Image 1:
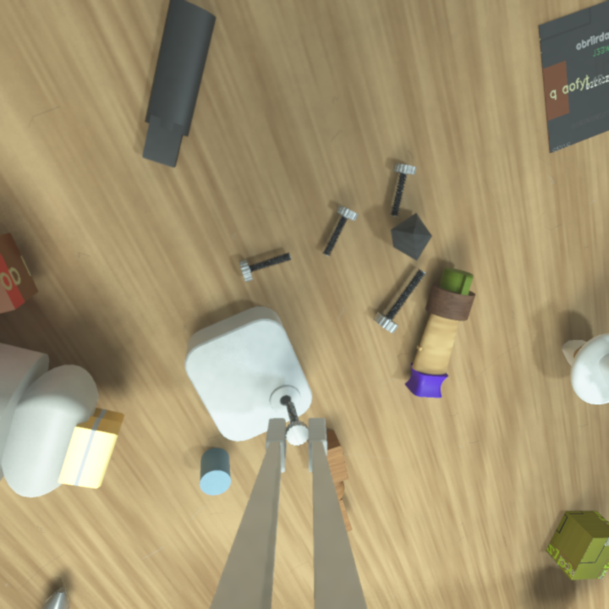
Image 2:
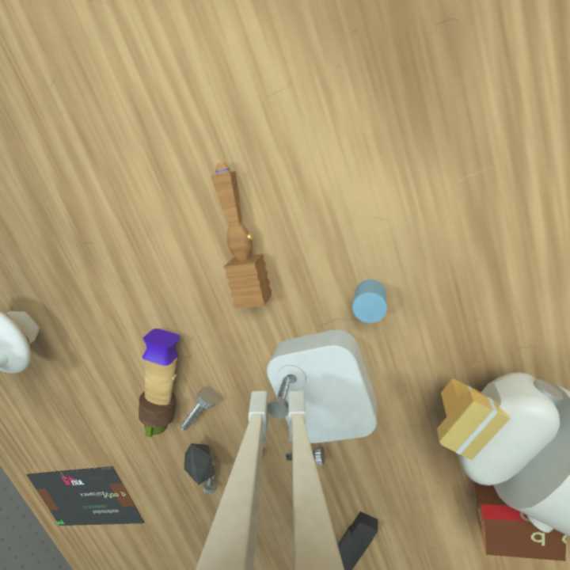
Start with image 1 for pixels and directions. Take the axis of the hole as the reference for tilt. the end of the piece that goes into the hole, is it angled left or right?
right
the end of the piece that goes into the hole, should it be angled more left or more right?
left
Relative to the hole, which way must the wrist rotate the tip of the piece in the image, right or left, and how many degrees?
Left, 2.1 degrees
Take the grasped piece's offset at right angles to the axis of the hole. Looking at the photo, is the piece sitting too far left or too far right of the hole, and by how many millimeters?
Too far right, 1 mm
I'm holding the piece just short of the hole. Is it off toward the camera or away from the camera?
It's off away from the camera.
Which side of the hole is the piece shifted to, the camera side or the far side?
The far side, 1 mm.
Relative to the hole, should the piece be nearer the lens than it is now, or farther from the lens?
Nearer
